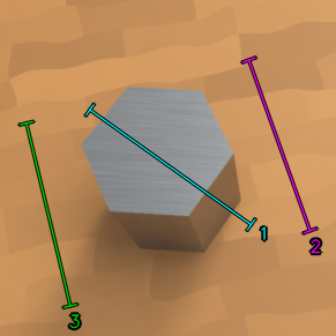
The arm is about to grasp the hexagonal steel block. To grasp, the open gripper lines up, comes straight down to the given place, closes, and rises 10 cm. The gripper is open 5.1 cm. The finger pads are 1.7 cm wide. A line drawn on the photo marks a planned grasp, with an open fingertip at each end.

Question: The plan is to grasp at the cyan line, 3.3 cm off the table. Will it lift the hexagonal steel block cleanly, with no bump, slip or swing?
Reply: Yes
